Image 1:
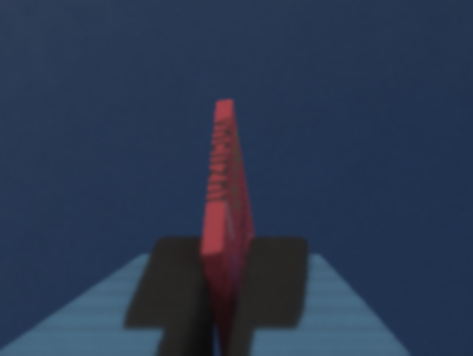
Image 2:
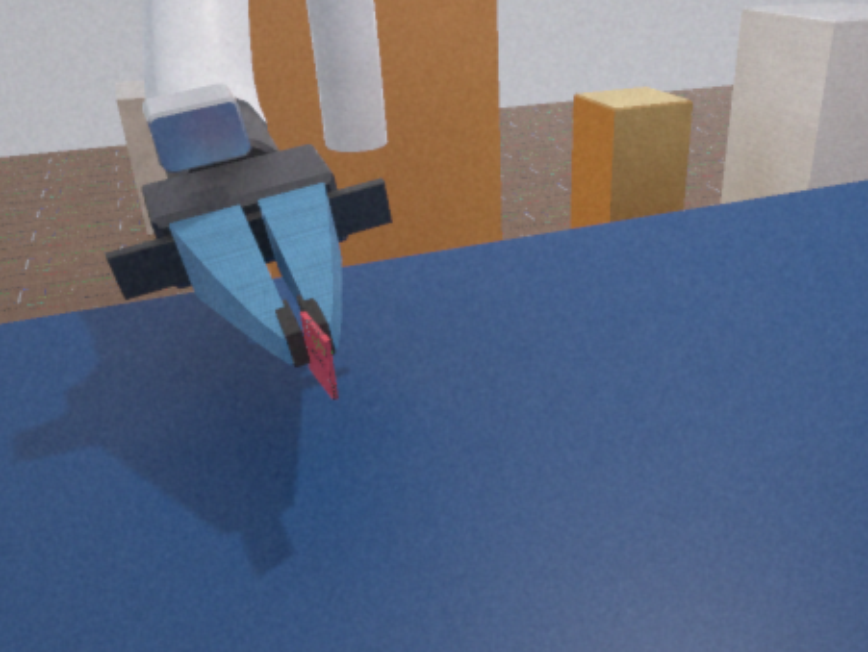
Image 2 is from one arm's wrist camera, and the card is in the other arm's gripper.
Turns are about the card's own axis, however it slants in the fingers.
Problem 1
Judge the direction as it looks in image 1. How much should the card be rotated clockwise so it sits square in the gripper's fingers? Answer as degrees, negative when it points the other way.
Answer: 7.4
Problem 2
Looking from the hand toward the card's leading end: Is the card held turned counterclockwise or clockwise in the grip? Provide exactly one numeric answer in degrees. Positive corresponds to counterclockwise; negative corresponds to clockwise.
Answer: 7.4
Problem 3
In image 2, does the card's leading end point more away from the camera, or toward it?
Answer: Toward
